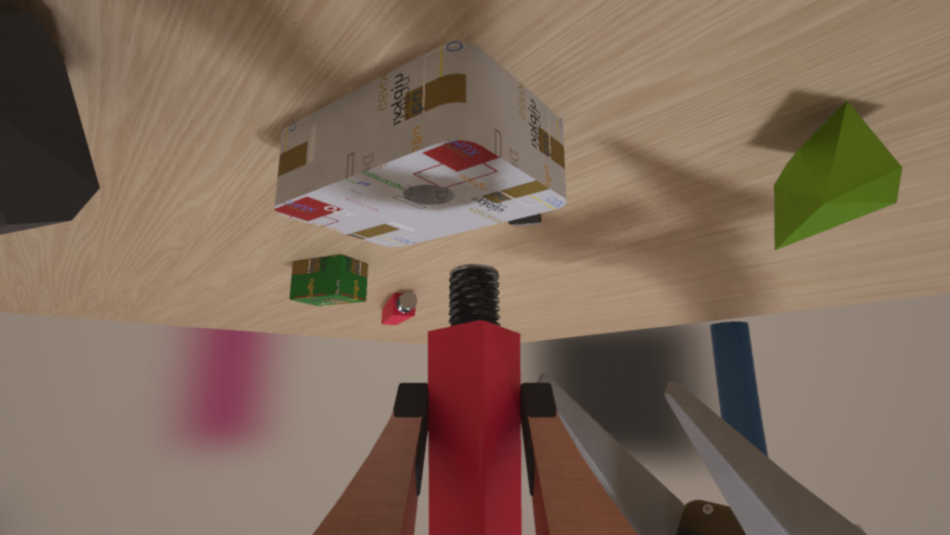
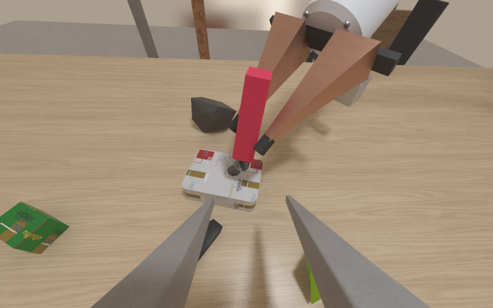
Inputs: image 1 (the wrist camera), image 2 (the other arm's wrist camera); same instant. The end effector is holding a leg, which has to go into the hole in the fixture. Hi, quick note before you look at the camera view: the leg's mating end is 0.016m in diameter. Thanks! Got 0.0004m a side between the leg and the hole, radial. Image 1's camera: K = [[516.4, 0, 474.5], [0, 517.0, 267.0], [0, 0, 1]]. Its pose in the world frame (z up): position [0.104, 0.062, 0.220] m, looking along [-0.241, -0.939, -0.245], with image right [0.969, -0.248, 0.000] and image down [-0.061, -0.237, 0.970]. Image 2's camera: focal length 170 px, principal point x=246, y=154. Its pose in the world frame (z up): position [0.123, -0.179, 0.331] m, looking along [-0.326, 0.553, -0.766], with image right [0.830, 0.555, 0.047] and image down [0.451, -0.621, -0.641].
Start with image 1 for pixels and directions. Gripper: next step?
Swing the leg's back end 7 deg farther from the camera, pivoting on its tip. Shift the leg 15 mm left. Then slide it straight in.
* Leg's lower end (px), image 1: x=474, y=272
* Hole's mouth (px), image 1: x=428, y=195
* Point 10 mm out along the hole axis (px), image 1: x=428, y=224
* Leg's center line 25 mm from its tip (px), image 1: x=474, y=352
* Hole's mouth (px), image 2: x=234, y=170
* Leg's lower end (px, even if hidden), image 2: x=241, y=166
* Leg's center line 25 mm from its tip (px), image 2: x=244, y=149
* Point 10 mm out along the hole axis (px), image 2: x=233, y=165
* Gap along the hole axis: 25 mm
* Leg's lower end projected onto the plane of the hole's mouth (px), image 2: x=241, y=178
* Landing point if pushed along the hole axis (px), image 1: x=474, y=196
